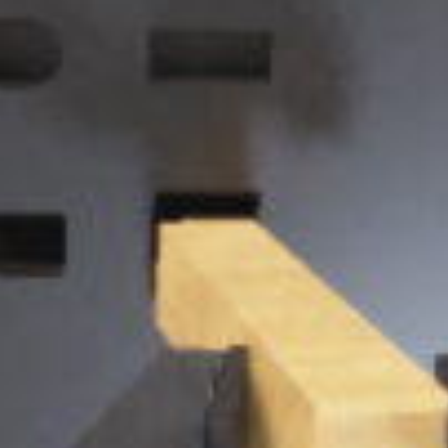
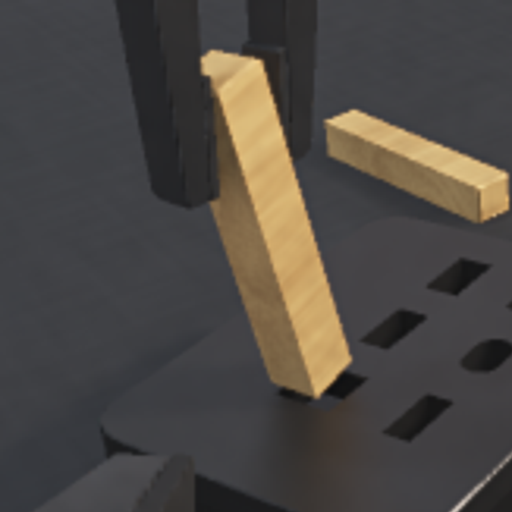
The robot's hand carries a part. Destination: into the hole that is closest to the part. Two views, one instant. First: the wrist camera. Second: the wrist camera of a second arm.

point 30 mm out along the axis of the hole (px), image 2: (304, 257)
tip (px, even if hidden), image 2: (312, 374)
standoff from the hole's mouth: 2.2 mm
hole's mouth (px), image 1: (205, 245)
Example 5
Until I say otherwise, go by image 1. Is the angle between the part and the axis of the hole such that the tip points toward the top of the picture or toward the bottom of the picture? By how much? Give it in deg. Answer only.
0 degrees
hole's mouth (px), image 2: (322, 386)
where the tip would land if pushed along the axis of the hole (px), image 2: (313, 382)
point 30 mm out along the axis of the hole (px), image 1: (206, 306)
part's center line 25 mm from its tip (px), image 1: (249, 321)
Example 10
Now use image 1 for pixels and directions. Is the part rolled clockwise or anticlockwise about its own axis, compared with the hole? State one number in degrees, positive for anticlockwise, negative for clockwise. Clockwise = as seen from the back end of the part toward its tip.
-1
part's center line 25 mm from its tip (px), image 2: (281, 280)
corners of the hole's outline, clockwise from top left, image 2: (278, 393), (316, 363), (366, 379), (328, 410)
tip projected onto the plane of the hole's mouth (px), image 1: (204, 265)
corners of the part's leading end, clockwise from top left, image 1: (164, 228), (245, 226), (242, 309), (161, 312)
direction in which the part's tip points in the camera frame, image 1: [-0.28, 0.00, 0.96]
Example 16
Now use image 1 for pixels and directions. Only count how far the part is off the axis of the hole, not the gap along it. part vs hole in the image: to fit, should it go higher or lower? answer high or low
high
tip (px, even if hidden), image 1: (204, 269)
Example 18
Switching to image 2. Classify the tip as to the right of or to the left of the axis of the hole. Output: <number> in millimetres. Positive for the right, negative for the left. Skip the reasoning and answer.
-1.7
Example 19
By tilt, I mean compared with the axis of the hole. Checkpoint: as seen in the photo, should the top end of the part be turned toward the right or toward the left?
right
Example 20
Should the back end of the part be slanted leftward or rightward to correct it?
It should be slanted rightward.
